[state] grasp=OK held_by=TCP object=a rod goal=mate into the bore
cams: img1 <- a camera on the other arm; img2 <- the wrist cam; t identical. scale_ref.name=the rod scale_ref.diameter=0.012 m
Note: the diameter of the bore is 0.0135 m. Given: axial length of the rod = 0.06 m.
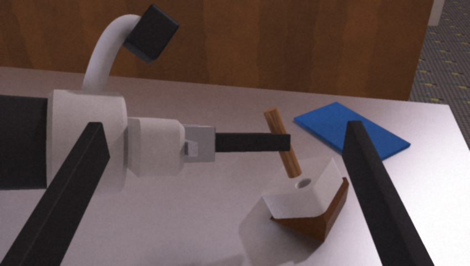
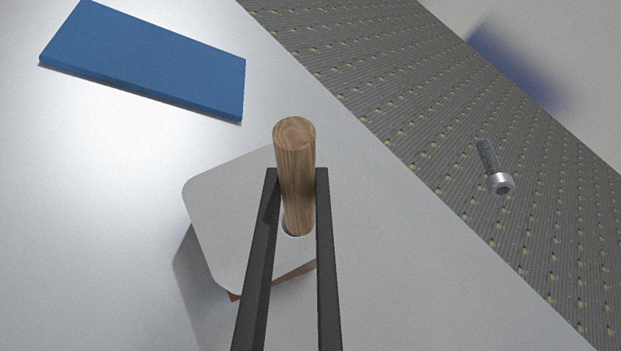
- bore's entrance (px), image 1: (303, 183)
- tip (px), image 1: (295, 174)
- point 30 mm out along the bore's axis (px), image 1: (288, 153)
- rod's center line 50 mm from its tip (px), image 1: (274, 120)
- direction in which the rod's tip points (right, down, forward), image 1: [0.37, 0.91, 0.21]
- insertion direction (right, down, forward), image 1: [0.45, 0.86, 0.25]
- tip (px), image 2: (300, 222)
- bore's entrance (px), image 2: (296, 222)
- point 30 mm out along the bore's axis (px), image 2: (293, 197)
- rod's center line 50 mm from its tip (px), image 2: (295, 153)
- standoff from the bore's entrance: 12 mm
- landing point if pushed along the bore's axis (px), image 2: (300, 230)
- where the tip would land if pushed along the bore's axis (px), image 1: (300, 186)
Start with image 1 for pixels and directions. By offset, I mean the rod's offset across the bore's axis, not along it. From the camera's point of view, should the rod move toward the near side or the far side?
Toward the far side.
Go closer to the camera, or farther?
Farther.
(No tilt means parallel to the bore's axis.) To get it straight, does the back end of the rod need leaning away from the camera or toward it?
Toward the camera
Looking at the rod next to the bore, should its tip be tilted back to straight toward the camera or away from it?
Its tip should be tilted back away from the camera.
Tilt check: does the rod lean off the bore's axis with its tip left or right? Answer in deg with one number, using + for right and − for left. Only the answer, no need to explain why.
-5.1
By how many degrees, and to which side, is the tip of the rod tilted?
5.1° to the left
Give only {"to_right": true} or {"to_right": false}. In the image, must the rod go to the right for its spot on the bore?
{"to_right": true}
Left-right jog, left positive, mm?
-3 mm
